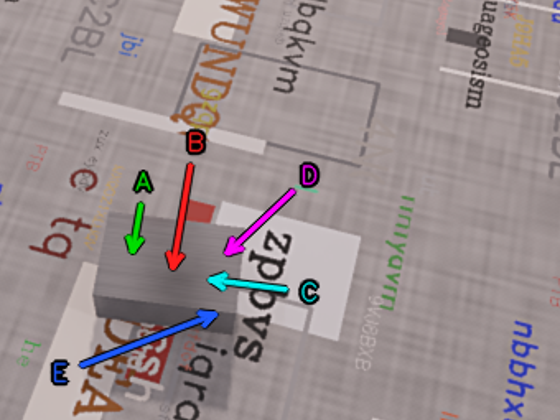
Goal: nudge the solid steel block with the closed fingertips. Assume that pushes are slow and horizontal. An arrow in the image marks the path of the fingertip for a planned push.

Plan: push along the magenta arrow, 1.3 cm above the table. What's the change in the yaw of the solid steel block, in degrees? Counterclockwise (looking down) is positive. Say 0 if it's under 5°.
-19
